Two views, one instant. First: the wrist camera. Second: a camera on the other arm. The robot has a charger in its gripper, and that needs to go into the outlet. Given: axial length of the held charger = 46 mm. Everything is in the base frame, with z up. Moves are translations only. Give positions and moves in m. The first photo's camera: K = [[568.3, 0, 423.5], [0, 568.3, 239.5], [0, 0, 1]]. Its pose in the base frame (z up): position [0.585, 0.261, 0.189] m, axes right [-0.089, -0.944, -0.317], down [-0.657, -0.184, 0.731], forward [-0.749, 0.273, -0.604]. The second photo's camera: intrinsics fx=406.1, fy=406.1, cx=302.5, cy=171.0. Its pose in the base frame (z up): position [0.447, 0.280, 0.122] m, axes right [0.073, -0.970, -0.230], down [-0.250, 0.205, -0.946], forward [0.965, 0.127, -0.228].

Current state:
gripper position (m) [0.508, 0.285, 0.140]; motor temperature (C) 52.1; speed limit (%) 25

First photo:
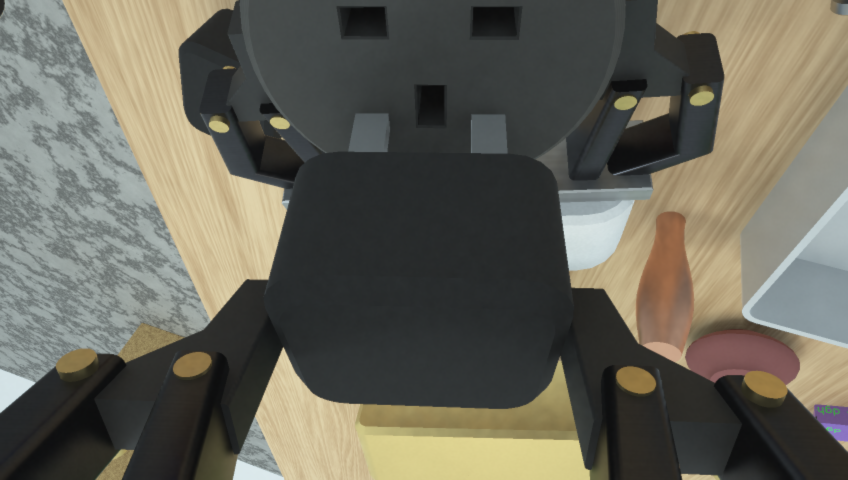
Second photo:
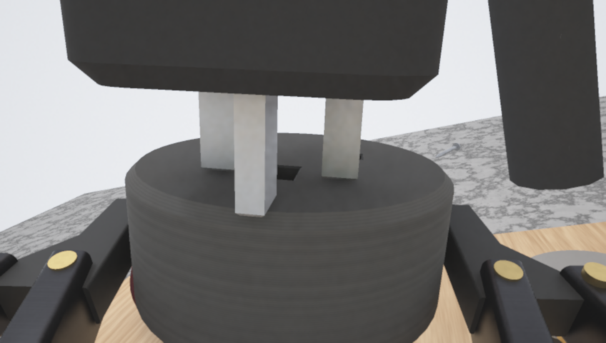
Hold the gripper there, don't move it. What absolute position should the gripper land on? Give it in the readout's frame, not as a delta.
[0.508, 0.285, 0.140]

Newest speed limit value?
25%
